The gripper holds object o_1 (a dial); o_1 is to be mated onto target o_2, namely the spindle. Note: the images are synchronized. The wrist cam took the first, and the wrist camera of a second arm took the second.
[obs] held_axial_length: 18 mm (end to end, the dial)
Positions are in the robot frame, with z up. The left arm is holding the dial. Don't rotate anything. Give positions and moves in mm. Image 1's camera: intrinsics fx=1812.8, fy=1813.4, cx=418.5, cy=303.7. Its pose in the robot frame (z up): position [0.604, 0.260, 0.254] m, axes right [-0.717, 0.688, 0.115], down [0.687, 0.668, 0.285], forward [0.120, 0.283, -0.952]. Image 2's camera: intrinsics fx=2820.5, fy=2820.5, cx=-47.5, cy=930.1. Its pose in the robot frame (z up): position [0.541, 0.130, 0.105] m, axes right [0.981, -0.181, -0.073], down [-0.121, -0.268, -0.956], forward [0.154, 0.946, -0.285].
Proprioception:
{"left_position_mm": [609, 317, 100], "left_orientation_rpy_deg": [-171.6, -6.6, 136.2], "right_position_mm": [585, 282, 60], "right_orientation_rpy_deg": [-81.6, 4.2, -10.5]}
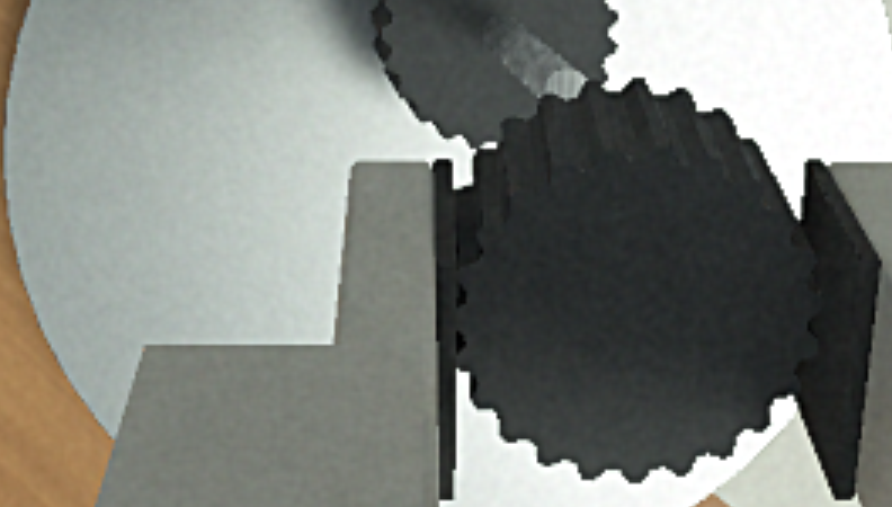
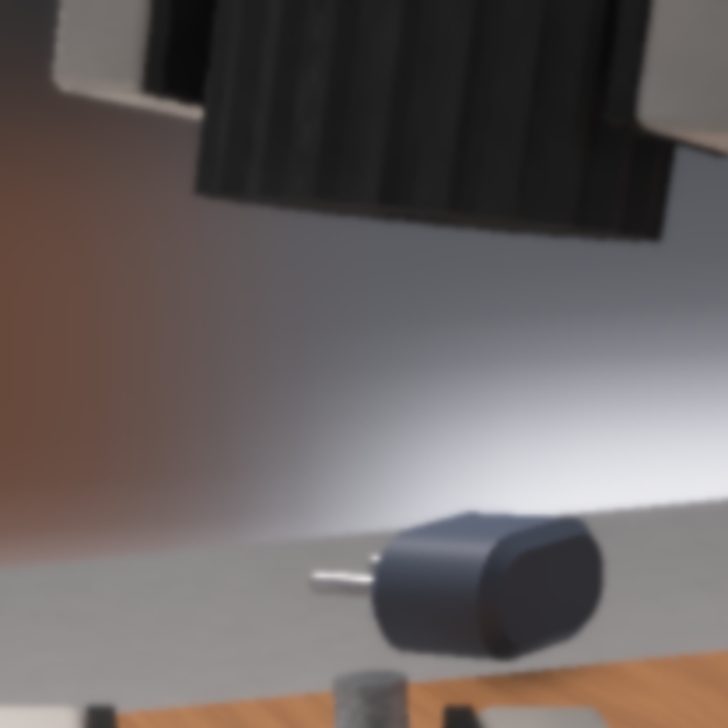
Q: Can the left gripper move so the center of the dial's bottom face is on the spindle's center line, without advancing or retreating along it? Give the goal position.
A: [602, 312, 100]
